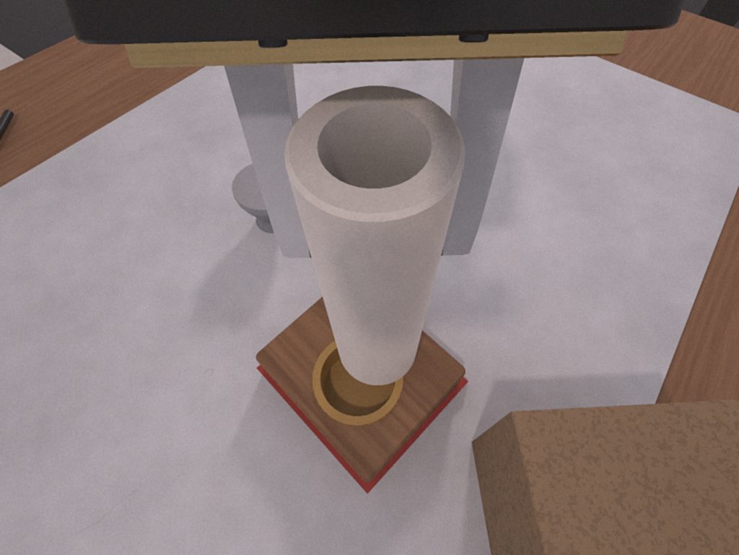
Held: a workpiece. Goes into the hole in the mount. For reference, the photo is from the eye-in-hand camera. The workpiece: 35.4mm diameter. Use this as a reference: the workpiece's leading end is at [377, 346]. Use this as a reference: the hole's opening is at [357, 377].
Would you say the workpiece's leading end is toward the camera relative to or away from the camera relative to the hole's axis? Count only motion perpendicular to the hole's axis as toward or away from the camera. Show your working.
Tip at [377, 346], hole at [357, 377]
Gap along the axis ≈ 15.7 mm
Pushed straight in, it lands at [377, 356]
Its miss has a component of 18.5 px away from the camera
Scale that way ≈ 2.03 px/mm
Offset = 18.5 / 2.03 = 9.1 mm
Answer: away

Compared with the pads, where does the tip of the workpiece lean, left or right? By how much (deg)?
0 degrees

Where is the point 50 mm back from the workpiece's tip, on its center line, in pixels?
[376, 301]

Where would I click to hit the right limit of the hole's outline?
[395, 373]

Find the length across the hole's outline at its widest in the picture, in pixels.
76 px

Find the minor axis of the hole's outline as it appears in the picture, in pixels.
74 px

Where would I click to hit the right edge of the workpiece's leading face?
[415, 342]

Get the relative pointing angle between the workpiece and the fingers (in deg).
28 degrees

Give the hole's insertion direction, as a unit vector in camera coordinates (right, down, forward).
[0.02, 0.47, 0.88]

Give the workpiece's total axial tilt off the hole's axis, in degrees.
0 degrees

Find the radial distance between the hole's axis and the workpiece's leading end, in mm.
13.9 mm
